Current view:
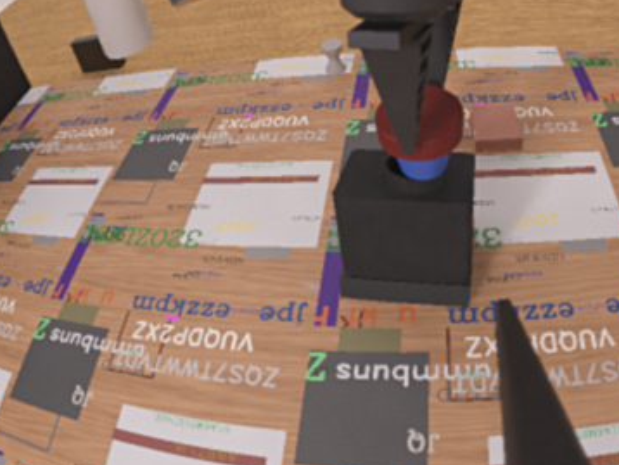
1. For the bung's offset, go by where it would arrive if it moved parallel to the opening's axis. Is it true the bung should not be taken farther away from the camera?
No

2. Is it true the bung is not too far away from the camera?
Yes

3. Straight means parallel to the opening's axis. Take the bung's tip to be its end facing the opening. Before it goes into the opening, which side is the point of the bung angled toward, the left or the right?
It's angled toward the right.

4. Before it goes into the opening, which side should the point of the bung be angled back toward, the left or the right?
It should be angled back toward the left.

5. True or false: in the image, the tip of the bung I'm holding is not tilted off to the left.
True

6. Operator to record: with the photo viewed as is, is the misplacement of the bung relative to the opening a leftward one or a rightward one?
Rightward

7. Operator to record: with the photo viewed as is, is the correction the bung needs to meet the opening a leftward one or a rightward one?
Leftward

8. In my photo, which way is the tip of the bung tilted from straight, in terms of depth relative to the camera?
Away from the camera
